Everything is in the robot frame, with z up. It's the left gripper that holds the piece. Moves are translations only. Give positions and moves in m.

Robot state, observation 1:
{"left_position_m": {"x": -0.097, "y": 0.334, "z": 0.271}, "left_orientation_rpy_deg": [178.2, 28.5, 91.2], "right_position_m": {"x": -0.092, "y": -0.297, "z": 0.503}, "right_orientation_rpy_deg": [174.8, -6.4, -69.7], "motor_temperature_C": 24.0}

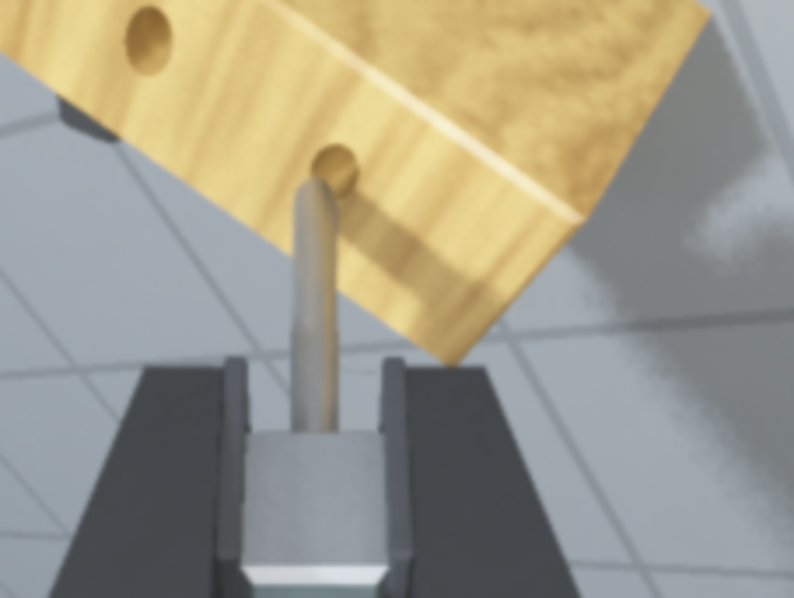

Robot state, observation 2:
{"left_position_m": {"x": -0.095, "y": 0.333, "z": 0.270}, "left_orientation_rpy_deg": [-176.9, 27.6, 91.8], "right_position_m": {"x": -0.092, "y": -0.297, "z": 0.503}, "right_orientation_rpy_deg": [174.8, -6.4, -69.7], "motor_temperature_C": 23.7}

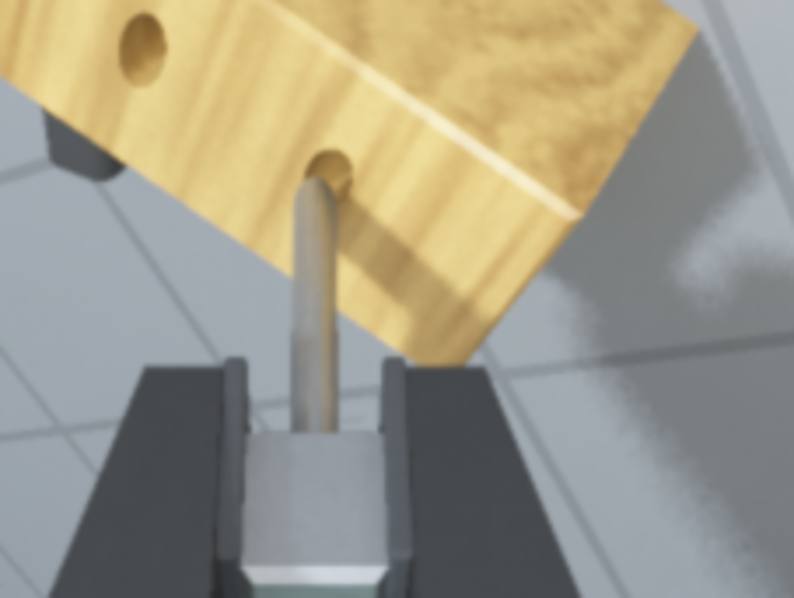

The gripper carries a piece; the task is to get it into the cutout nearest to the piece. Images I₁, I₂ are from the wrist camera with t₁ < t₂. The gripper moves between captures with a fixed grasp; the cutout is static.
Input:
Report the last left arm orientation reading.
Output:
[-176.9, 27.6, 91.8]

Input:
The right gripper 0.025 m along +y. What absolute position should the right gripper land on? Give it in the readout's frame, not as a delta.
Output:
{"x": -0.092, "y": -0.272, "z": 0.503}

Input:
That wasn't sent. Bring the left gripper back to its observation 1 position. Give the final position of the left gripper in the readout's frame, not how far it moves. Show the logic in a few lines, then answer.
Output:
Now at {"x": -0.095, "y": 0.333, "z": 0.270}
Move by {"x": -0.002, "y": 0.001, "z": 0.001}
x: -0.095 - 0.002 = -0.097
y: 0.333 + 0.001 = 0.334
z: 0.270 + 0.001 = 0.271
Final answer: {"x": -0.097, "y": 0.334, "z": 0.271}
